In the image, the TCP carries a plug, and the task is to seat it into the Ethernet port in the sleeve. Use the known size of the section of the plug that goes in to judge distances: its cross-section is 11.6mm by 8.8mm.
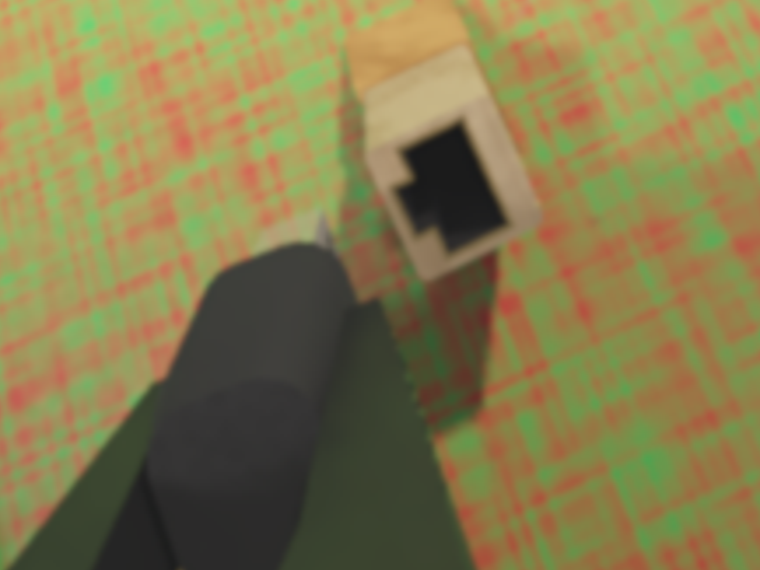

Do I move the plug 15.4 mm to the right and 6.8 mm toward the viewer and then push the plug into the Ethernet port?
No. Tilt the plug's rear end 4 degrees to the right and 2 degrees away from the viewer, pivoting on its tip. Roll it 4 degrees anticlockwise, as seen from its rear end. Then make that move, and push it straight in.

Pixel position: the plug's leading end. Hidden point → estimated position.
(312, 271)

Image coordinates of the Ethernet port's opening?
(455, 187)

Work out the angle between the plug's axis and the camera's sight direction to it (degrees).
24

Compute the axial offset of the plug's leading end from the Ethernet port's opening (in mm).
0.6

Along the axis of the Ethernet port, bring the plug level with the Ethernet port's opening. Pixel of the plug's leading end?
(312, 268)
